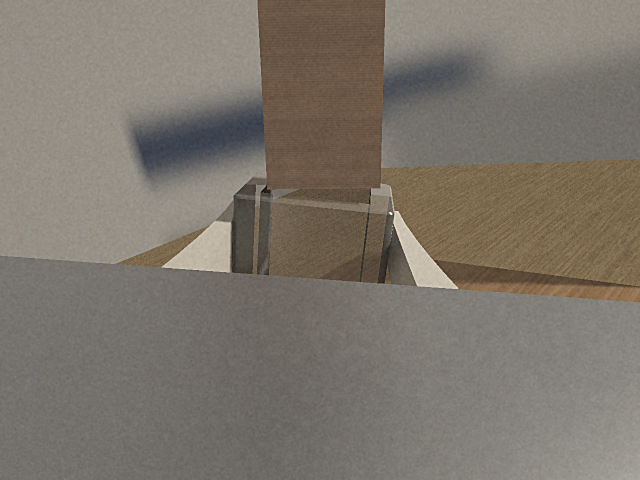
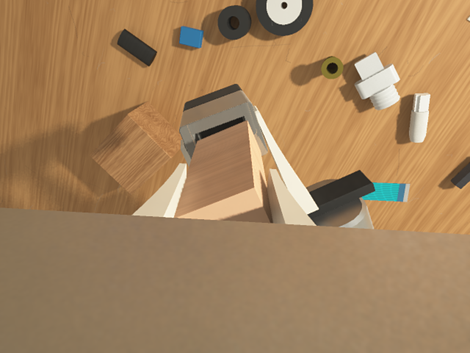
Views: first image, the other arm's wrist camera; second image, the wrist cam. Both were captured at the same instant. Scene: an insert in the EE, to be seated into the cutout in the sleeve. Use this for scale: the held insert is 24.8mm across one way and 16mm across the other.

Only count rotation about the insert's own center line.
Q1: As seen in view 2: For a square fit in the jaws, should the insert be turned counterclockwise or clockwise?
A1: clockwise
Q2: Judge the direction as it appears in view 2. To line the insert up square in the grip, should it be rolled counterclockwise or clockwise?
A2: clockwise
